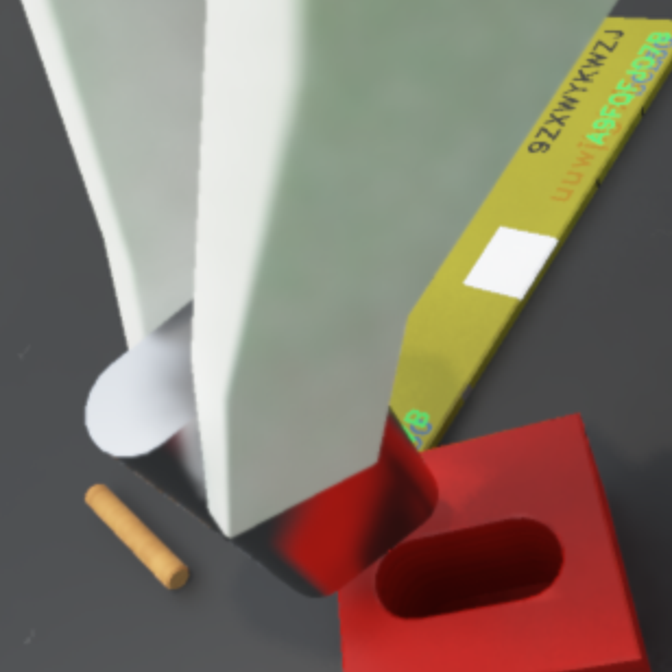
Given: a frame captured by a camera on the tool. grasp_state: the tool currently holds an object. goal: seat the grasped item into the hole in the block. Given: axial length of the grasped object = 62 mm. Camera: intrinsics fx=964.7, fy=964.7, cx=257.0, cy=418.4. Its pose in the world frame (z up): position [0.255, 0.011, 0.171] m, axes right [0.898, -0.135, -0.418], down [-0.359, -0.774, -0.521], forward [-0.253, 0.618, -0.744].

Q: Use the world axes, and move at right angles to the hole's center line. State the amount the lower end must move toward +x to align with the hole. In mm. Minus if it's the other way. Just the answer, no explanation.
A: 12.7

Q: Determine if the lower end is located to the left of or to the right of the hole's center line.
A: left

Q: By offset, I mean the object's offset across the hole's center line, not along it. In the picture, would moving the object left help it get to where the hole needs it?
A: No

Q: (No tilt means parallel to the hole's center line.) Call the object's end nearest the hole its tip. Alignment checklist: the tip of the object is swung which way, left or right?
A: left

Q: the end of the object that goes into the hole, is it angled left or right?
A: left

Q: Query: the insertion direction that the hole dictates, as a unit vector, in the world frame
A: [0.00, 0.00, -1.00]

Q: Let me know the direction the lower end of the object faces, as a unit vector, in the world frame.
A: [-0.03, 0.17, -0.99]

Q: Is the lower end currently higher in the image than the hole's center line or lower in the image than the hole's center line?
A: higher

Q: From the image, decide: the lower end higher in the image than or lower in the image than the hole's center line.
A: higher

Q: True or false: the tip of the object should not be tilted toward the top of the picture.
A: True

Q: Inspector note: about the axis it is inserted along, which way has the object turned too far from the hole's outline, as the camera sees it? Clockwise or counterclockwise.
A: counterclockwise

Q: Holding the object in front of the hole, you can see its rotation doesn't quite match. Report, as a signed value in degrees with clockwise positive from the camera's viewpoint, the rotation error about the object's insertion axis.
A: -28 degrees

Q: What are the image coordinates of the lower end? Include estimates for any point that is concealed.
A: (359, 527)

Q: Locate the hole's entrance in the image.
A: (464, 566)

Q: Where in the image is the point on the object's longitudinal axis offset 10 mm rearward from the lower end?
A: (340, 507)

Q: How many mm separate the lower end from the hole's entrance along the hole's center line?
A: 11.3 mm

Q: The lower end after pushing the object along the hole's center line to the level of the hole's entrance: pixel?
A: (382, 557)

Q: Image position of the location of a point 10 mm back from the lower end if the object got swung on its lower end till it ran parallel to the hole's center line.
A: (337, 498)
